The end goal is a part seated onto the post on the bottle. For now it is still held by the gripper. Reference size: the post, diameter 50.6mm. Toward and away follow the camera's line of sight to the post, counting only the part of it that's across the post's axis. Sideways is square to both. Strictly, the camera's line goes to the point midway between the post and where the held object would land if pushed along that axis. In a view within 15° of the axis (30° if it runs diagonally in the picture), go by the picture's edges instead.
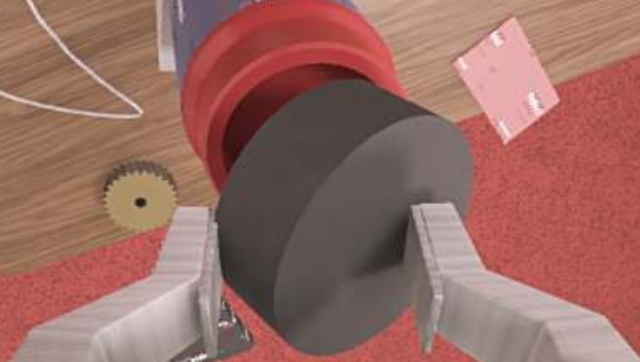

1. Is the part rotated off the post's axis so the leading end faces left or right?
Left
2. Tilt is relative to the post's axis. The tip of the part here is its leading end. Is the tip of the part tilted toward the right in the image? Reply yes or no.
no
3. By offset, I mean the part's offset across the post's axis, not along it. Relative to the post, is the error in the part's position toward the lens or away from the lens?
Away from the lens
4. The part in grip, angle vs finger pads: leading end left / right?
Left
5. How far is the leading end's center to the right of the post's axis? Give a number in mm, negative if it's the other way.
-3
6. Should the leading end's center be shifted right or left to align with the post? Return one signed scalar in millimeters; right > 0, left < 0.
3
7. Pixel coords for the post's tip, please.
x=310, y=143
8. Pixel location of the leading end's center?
x=319, y=198
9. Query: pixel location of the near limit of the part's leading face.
x=286, y=102
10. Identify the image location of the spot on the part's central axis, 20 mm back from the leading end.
x=384, y=243
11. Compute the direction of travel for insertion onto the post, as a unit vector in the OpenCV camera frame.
[-0.20, -0.50, 0.84]
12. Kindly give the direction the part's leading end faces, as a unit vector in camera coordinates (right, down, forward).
[-0.61, -0.38, 0.69]
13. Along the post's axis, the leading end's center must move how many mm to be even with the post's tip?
15 mm
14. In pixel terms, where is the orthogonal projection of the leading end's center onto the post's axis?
x=326, y=180
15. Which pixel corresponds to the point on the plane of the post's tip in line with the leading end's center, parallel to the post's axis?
x=304, y=161
